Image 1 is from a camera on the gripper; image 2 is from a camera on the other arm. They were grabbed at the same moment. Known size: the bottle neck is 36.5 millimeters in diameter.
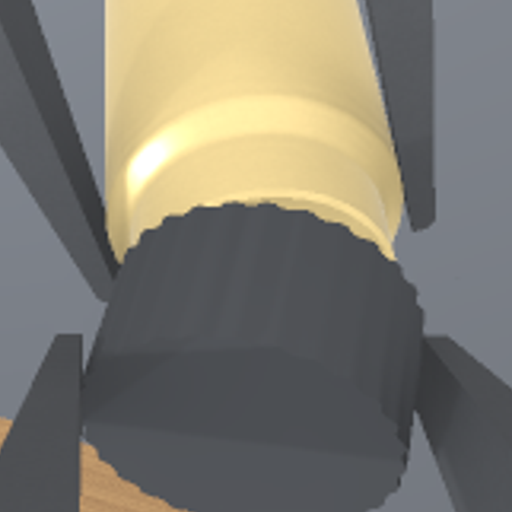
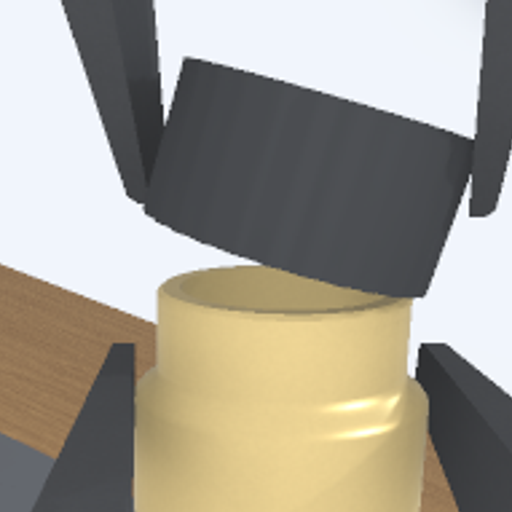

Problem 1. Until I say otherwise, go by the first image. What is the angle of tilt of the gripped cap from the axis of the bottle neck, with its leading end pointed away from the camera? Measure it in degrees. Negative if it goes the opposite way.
-2
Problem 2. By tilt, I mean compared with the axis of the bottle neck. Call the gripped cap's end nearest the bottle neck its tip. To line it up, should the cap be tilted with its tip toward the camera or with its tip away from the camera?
Tilt it 2° with its tip away from the camera.
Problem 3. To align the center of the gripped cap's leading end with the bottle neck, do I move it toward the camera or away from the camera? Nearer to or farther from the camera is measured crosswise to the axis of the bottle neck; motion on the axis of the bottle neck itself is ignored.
Away
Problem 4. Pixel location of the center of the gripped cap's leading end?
[267, 314]
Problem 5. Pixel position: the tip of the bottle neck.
[263, 295]
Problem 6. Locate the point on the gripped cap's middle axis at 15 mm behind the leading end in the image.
[246, 405]
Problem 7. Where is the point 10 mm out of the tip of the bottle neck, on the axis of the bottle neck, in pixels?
[270, 349]
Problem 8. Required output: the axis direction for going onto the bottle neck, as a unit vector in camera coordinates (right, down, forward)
[-0.03, -0.77, 0.64]
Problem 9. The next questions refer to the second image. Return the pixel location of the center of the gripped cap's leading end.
[283, 249]
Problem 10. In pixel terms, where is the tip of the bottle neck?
[282, 286]
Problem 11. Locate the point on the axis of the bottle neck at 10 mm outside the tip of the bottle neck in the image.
[285, 217]
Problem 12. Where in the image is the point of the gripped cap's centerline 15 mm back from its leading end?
[317, 143]
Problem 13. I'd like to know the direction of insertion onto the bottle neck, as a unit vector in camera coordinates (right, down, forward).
[0.00, 0.95, 0.30]
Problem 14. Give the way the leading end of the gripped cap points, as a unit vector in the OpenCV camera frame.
[-0.27, 0.92, 0.29]
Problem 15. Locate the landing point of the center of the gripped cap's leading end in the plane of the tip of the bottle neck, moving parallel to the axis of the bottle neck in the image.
[281, 289]
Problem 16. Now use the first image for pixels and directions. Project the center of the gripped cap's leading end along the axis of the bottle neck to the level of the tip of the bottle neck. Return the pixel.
[263, 284]
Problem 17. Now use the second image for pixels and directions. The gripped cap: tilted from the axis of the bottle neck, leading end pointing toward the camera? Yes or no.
Yes
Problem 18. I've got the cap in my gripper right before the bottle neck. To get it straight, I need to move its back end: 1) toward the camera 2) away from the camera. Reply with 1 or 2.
1
